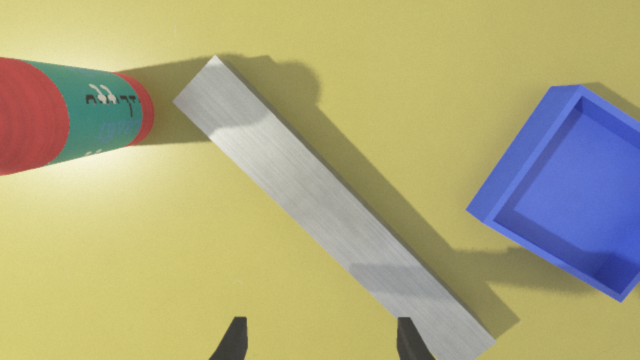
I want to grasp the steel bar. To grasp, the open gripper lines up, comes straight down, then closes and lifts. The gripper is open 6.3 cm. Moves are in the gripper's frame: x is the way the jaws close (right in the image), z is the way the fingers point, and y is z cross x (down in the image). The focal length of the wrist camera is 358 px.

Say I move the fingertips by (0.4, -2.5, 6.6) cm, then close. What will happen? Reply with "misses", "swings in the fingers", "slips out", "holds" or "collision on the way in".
collision on the way in

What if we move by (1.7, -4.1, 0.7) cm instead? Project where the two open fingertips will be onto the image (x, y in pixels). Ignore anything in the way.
(288, 234) and (440, 234)

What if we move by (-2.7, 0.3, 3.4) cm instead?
(209, 295) and (331, 296)

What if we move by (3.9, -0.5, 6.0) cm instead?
(335, 260) and (443, 260)

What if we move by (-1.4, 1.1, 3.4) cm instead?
(234, 310) and (355, 310)
